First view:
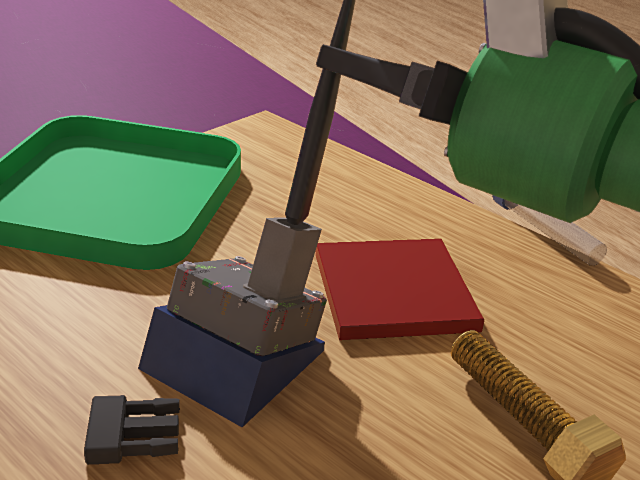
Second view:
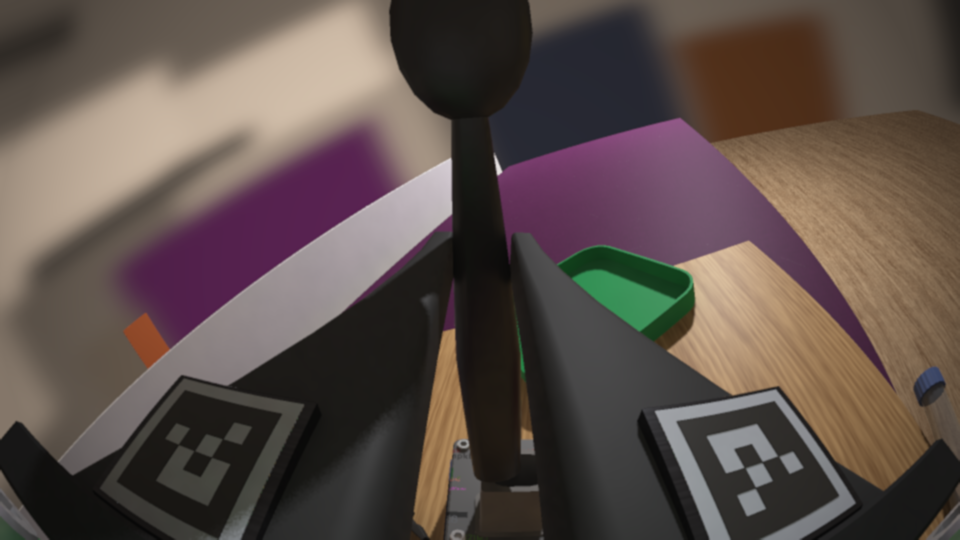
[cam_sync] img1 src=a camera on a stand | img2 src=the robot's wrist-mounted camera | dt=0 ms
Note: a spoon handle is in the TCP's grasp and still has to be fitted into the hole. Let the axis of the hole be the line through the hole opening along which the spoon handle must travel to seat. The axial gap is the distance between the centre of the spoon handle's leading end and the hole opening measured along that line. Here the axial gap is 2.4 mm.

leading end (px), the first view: [294, 222]
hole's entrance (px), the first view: [294, 223]
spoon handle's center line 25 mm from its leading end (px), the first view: [306, 174]
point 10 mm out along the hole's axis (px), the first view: [299, 205]
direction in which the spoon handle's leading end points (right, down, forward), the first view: [-0.24, 0.93, 0.28]
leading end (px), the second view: [497, 475]
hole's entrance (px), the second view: [517, 469]
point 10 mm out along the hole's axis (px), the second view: [520, 454]
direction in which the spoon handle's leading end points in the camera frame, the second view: [0.07, 0.91, 0.40]
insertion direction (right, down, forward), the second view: [-0.01, 0.92, 0.40]
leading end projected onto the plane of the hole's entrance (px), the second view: [497, 479]
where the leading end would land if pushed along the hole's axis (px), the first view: [293, 226]
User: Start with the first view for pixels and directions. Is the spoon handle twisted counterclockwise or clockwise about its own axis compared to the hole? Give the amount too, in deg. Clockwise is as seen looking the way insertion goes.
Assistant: 9° counterclockwise
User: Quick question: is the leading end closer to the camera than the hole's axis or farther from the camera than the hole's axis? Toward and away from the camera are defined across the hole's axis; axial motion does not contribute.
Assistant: closer
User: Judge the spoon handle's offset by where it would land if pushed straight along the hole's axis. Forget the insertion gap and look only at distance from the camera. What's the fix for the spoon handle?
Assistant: Move it away from the camera.
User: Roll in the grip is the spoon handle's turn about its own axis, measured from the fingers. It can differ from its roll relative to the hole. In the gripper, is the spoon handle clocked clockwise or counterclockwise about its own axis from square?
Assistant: counterclockwise
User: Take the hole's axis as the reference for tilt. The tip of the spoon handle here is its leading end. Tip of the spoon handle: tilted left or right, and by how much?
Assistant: Right by 2°
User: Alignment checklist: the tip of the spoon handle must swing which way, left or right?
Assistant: left
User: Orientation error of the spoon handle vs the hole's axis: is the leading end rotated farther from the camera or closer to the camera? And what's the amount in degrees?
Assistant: 5° farther
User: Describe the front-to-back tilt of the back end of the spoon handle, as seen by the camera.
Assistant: Leaning toward the camera
